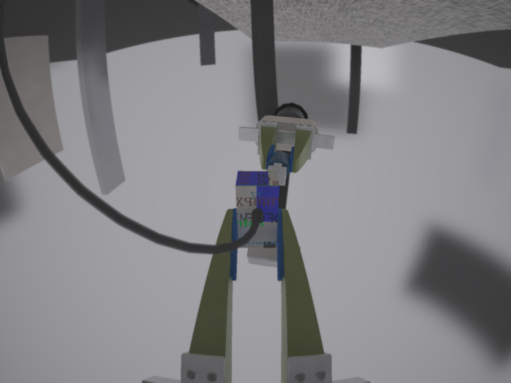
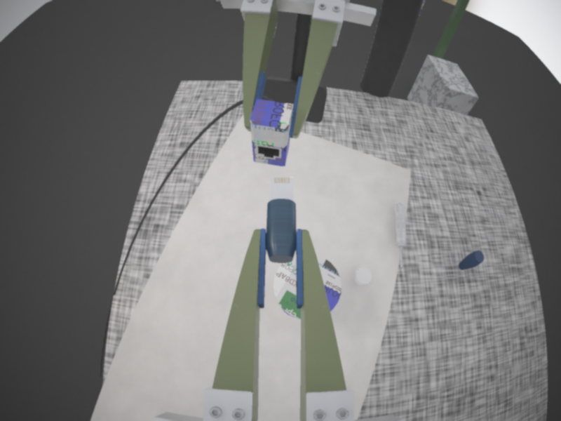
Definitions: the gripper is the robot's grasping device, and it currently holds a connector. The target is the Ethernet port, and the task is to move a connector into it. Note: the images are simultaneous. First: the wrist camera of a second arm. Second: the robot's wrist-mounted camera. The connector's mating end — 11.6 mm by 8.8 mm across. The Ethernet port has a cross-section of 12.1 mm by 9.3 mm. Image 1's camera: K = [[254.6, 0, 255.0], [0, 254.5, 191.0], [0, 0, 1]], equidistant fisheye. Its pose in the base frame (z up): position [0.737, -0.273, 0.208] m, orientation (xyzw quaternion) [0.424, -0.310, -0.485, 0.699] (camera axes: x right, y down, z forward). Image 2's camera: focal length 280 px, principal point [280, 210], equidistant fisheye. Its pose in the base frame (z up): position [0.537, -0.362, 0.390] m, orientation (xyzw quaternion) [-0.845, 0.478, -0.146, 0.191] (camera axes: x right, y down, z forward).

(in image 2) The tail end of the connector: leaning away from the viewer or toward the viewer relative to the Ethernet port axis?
Toward
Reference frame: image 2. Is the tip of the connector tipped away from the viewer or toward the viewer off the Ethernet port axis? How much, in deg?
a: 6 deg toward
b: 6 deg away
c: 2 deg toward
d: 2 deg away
b
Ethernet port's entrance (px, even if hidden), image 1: [257, 194]
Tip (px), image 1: [275, 179]
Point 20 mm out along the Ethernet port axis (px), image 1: [257, 177]
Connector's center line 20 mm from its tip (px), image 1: [278, 168]
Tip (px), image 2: [281, 180]
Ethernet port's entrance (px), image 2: [268, 151]
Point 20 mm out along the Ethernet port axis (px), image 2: [261, 181]
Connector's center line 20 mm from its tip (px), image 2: [281, 214]
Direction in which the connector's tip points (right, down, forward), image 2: [0.01, -0.87, 0.49]
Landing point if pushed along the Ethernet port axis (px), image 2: [287, 154]
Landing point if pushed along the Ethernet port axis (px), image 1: [277, 194]
